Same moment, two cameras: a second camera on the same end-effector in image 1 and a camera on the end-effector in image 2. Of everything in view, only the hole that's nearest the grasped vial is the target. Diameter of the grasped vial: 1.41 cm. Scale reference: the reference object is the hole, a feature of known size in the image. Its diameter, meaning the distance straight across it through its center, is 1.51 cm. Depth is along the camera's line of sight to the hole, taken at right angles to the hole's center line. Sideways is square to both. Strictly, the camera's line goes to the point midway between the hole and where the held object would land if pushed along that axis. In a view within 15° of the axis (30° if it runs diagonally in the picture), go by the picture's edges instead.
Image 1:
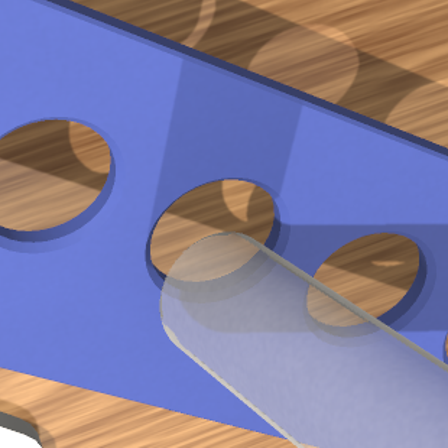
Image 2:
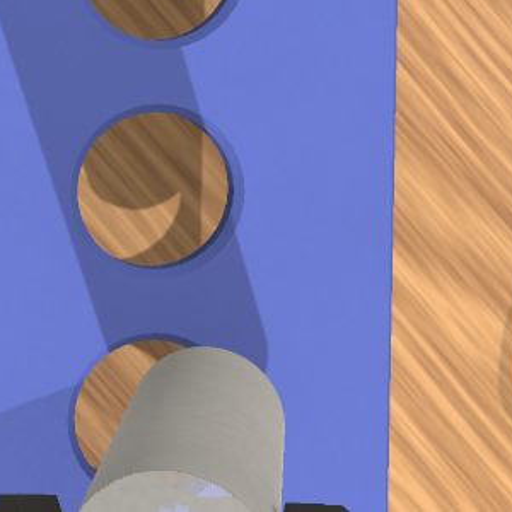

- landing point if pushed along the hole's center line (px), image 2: [198, 412]
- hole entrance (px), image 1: [218, 241]
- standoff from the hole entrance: 3 mm
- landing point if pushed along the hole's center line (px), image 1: [204, 273]
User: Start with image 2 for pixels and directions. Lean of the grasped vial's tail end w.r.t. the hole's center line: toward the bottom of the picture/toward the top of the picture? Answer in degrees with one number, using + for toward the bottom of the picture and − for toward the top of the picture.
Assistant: -1.7
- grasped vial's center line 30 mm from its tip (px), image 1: [372, 408]
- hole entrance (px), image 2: [154, 419]
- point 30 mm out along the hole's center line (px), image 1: [323, 432]
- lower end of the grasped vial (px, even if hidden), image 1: [213, 291]
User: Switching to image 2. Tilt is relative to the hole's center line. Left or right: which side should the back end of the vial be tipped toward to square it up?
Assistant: Right
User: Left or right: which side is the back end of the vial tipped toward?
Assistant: Left
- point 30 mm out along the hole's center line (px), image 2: [243, 510]
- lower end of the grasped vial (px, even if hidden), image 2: [207, 419]
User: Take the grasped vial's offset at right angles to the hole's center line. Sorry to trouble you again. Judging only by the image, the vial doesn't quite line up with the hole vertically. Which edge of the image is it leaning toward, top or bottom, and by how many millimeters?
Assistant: Top, 1 mm
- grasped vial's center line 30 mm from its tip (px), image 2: [187, 497]
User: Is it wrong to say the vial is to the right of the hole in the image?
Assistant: No
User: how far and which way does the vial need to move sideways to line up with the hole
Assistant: 4 mm left
